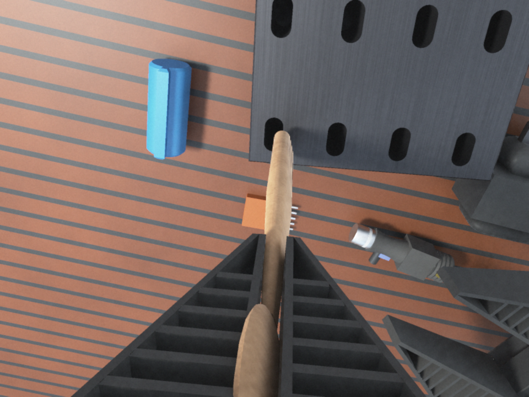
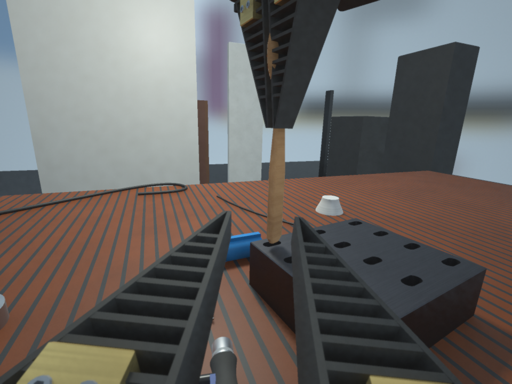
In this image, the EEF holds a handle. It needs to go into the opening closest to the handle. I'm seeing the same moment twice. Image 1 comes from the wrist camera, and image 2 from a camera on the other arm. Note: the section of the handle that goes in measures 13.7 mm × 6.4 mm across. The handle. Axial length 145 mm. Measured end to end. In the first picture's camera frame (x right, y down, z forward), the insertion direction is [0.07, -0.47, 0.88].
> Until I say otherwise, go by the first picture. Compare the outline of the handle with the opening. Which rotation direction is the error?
Counterclockwise
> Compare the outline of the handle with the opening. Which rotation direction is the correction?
Clockwise
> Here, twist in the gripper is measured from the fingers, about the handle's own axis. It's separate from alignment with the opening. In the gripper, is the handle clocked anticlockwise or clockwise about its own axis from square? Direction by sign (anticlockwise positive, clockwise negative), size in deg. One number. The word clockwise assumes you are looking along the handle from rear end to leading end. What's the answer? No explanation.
16
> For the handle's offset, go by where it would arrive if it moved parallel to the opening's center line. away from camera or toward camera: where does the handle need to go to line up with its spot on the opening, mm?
toward camera, 1.6 mm
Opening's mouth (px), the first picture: (273, 134)
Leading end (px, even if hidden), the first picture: (284, 142)
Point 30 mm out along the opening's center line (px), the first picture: (269, 163)
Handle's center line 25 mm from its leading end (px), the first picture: (282, 167)
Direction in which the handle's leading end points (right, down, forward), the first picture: [0.07, -0.47, 0.88]
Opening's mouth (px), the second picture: (272, 243)
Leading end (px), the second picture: (273, 241)
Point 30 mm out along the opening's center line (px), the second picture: (273, 205)
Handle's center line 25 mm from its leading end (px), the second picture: (275, 209)
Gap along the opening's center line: 4.1 mm
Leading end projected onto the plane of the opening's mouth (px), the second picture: (273, 246)
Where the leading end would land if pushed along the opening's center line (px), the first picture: (284, 139)
